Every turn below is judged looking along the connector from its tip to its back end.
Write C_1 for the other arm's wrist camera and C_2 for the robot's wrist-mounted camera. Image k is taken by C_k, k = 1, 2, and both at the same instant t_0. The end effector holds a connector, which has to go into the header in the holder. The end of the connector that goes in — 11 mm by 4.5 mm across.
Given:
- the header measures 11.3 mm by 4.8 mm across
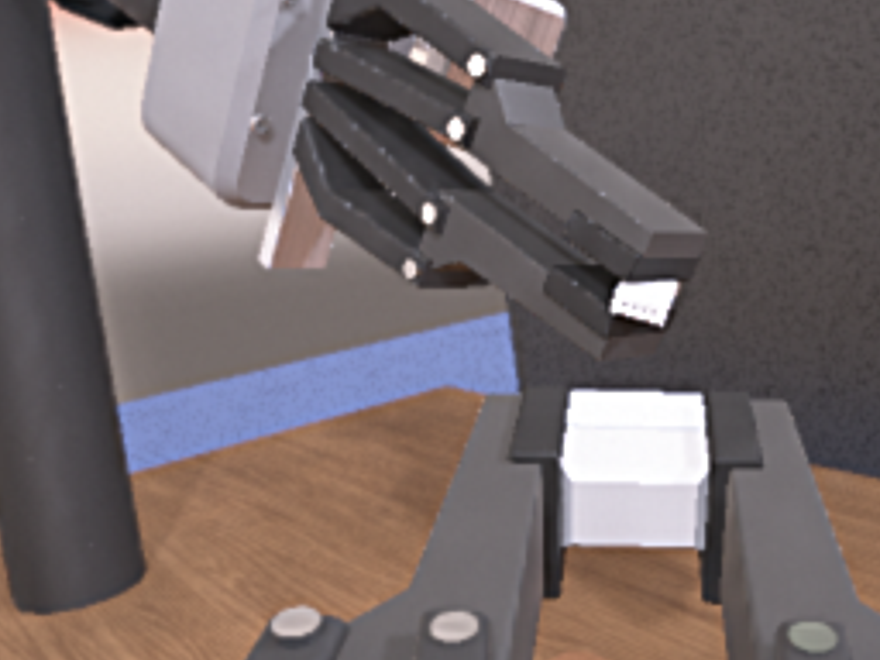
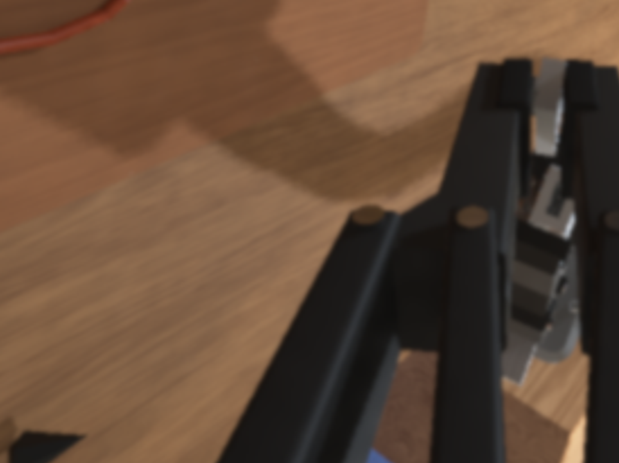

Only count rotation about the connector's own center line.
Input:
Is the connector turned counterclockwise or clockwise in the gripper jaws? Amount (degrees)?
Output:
Counterclockwise, 7 degrees
